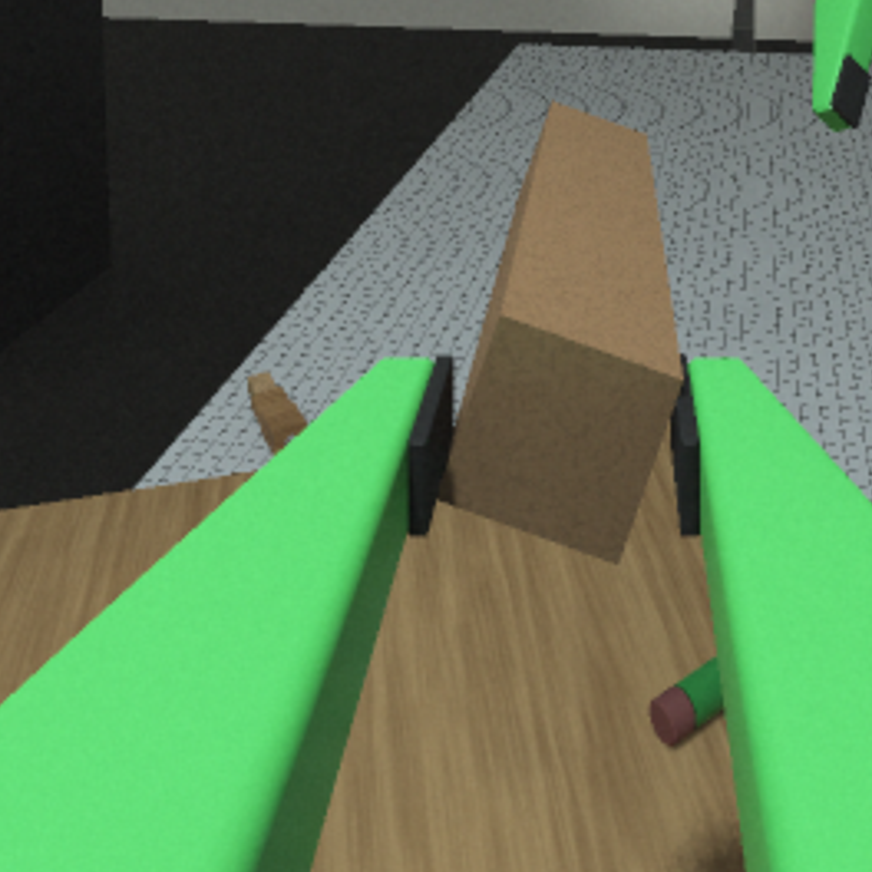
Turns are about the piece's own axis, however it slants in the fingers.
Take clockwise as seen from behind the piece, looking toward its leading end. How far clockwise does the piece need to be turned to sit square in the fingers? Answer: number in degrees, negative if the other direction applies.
-20

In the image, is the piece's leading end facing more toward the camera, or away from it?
Away

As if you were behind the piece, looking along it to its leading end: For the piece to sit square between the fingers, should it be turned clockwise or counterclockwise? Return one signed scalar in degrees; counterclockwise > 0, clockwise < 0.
+20
